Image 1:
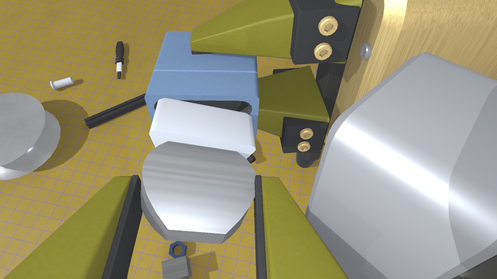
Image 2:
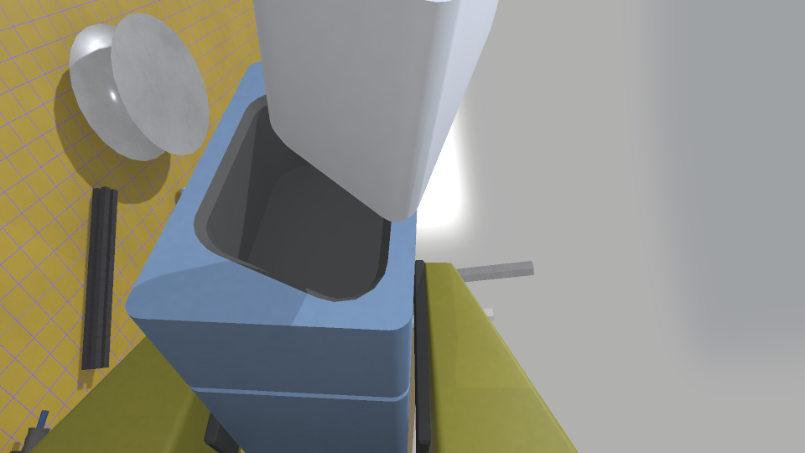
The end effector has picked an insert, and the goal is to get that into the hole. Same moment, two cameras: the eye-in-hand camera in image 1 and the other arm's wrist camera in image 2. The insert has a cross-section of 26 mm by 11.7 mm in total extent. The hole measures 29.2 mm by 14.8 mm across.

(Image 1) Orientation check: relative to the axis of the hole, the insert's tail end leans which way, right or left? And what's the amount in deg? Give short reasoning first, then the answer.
Leading end at (203, 120)
30 mm back along its center line: (197, 209)
If it were straight, that would be at (192, 217)
The difference has a component of 4.6 px right
At about 4.69 px/mm, that's 4.6 / 4.69 = 1.0 mm
Its tail end leans asin(1.0 / 30) = 2° that way, so its leading end points left
So: right, 2°
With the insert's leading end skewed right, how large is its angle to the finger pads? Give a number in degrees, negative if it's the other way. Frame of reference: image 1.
-3
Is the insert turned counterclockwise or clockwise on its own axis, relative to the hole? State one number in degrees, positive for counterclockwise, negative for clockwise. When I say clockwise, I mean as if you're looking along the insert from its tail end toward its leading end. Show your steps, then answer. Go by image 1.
Across its leading end, its midline runs from (160, 113) to (243, 127)
Matched to the hole, that would run from (161, 121) to (245, 119)
So it's rolled about 15° clockwise
So: -15
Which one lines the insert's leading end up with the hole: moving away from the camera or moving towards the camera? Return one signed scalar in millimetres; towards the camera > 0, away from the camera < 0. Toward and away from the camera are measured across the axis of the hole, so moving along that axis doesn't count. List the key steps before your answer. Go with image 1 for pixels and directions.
Image 1: leading end at (203, 120), hole at (204, 119)
Image 2: leading end at (387, 90), hole at (309, 159)
Let g be the gap along the axis, d the offset away from image 1's camera, and s the offset to the right in image 1
s ≈ -0.2 mm
In image 1 it looks 0.5 mm out along the axis: 0.71 g + 0.7 d = 0.5
In image 2 it looks 6.9 mm across the axis (right is positive): -0.89 d - 0.45 s = 6.9
Solving: g = 8.2 mm, d = -7.7 mm
So: -7.7
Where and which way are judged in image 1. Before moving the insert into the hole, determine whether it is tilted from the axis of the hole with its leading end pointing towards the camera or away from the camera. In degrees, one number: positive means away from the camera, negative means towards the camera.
7
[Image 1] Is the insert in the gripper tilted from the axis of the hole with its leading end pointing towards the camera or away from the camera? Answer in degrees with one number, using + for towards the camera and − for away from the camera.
-7
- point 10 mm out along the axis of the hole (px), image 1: (202, 142)
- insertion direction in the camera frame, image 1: [-0.02, -0.76, 0.65]
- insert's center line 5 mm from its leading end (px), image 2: (393, 29)
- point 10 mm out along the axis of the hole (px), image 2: (290, 58)
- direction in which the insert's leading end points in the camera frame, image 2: [-0.11, 0.62, 0.78]
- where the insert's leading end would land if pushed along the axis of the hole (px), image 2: (389, 169)
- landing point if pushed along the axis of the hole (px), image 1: (206, 101)
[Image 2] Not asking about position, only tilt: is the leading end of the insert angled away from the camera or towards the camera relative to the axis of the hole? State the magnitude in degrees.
away, 4°
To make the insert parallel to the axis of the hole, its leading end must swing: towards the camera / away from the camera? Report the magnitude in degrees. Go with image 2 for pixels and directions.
towards, 4°
